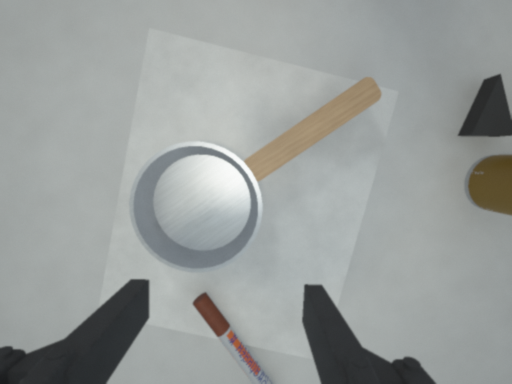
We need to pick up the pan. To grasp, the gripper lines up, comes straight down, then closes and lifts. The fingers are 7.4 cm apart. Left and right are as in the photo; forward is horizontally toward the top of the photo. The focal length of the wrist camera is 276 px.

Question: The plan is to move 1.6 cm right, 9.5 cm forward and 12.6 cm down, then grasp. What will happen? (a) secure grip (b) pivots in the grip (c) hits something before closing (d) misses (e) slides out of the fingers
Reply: c

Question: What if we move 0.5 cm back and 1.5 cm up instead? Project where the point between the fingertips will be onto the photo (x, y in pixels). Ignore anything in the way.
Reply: (223, 329)

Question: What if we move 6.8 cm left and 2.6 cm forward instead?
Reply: (80, 249)
